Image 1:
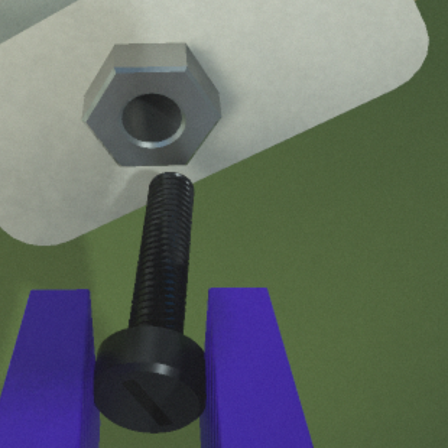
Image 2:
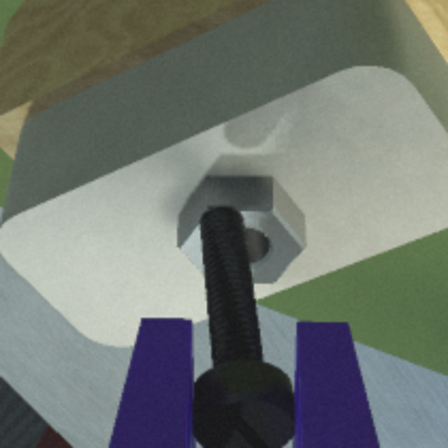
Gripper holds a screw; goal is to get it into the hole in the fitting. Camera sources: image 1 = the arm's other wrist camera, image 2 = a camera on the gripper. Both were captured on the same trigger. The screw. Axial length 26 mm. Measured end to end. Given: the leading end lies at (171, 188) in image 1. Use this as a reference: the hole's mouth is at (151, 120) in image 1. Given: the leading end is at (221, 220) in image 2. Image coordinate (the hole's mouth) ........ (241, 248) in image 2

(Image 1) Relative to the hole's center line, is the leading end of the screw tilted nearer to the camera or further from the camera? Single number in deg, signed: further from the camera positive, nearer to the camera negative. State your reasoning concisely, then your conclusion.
If it were straight, the screw would be seen about 40° from end-on
It's seen about 42° from end-on
Its back end leans 42 - 40 = 2° further from the camera, so its leading end points nearer to the camera
Answer: -2

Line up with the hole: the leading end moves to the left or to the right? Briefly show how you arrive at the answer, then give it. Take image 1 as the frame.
Leading end at (171, 188), hole at (151, 120)
Gap along the axis ≈ 2.4 mm
Pushed straight in, it lands at (171, 173)
Its miss has a component of 18.3 px to the right
Scale that way ≈ 9.38 px/mm
Offset = 18.3 / 9.38 = 2.0 mm
Answer: Left

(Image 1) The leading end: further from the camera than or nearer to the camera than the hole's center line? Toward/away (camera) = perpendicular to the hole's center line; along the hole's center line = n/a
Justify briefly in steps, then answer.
Image 1: leading end at (171, 188), hole at (151, 120)
Image 2: leading end at (221, 220), hole at (241, 248)
Let g be the gap along the axis, d the offset away from image 1's camera, and s the offset to the right in image 1
s ≈ 2.0 mm
In image 1 it looks 7.2 mm out along the axis: 0.58 g + 0.81 d - 0.02 s = 7.2
In image 2 it looks -2.9 mm out along the axis: 0.75 g - 0.66 d + 0.02 s = -2.9
Solving: g = 2.4 mm, d = 7.2 mm
Answer: Further

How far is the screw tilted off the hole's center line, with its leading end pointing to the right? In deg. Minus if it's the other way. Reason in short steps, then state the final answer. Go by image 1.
Leading end at (171, 188)
20 mm back along its center line: (154, 343)
If it were straight, that would be at (177, 338)
The difference has a component of 22.7 px to the left
At about 11.56 px/mm, that's 22.7 / 11.56 = 2.0 mm
Its back end leans asin(2.0 / 20) = 6° that way, so its leading end points to the right
Answer: +6

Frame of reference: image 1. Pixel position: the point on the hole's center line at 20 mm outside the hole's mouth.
(152, 259)

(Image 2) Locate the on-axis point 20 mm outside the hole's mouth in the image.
(241, 405)

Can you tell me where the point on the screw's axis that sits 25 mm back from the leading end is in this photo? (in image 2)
(245, 422)

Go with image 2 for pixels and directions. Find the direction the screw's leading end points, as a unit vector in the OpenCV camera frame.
[-0.03, -0.53, 0.85]

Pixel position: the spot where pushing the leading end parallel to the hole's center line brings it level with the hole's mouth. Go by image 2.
(221, 204)
